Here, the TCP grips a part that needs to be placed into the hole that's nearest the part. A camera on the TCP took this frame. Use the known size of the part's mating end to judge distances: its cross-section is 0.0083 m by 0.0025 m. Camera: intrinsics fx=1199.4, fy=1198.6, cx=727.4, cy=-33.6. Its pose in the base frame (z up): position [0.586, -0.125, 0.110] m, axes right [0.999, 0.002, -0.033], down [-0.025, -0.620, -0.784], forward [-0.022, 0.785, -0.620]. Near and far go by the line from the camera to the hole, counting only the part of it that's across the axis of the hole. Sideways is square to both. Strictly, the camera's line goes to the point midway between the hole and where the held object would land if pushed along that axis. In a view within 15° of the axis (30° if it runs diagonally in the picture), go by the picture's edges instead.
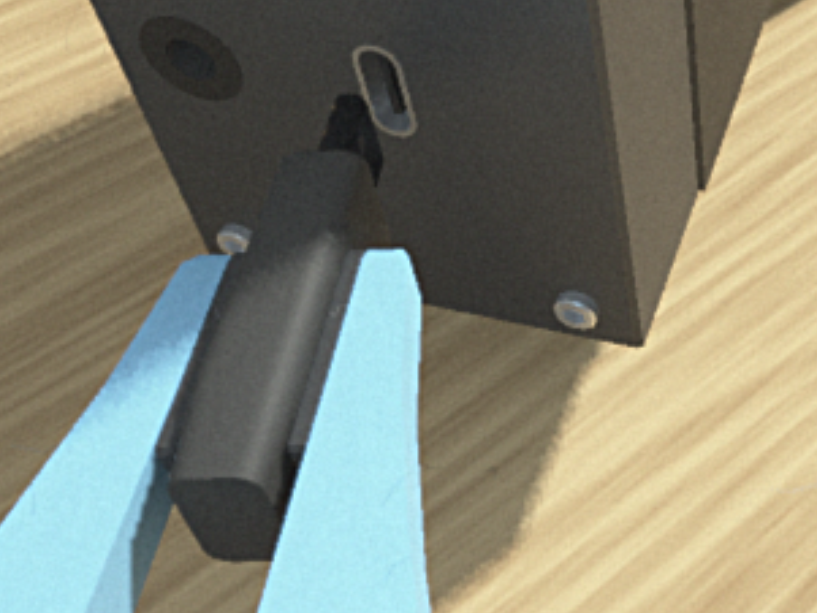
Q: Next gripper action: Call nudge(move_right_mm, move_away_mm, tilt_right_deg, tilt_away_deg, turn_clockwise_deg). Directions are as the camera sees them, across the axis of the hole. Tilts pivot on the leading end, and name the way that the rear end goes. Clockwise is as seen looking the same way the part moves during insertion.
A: nudge(-0.1, 0.0, -12, 9, 0)
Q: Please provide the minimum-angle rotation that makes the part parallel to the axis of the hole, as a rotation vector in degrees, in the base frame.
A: [1, 0, -15]
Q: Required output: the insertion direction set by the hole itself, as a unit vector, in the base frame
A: [0.25, 0.97, 0.00]
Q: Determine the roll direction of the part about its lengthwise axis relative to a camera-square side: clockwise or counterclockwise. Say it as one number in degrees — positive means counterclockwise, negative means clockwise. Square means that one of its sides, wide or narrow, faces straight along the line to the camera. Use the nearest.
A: +24
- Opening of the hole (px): (385, 91)
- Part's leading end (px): (360, 129)
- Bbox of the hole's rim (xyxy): [358, 49, 411, 131]
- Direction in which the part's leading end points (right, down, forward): [-0.01, -0.61, 0.79]
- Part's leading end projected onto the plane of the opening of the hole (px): (386, 92)
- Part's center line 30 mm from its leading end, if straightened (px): (114, 493)
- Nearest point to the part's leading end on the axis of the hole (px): (359, 129)
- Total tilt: 15°
